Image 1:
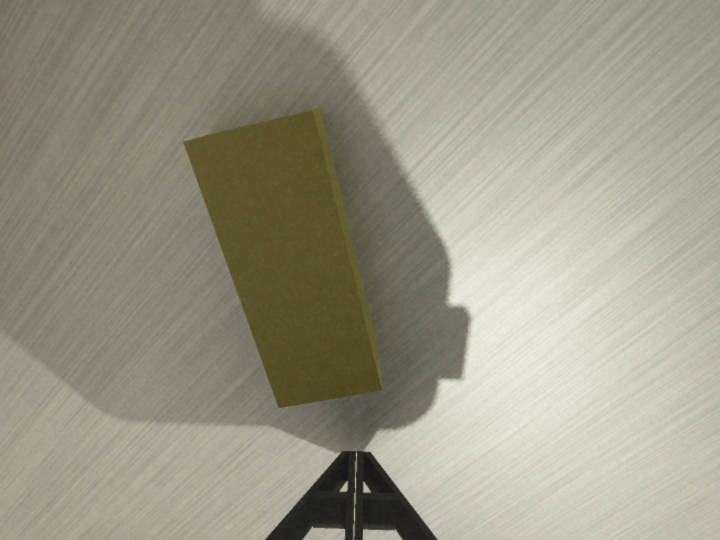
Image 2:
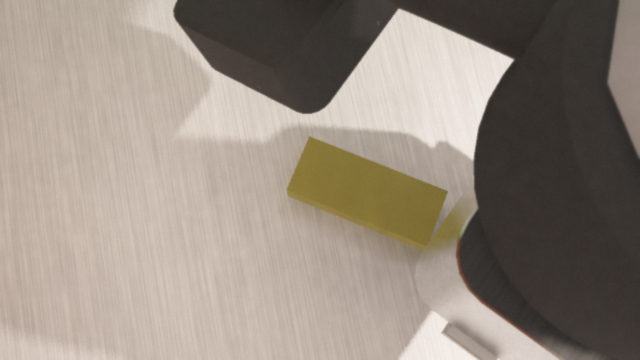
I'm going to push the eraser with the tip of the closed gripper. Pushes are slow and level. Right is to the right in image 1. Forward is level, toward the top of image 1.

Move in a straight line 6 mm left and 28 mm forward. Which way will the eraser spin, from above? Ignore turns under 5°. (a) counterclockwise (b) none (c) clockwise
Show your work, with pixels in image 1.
The push goes from [356, 465] to [328, 369].
In image 1, it goes mostly up.
The center of mass is at [298, 267].
The push's line passes through the center of mass.
Pushing up, through the center of mass, slides it with almost no turn.
Answer: b
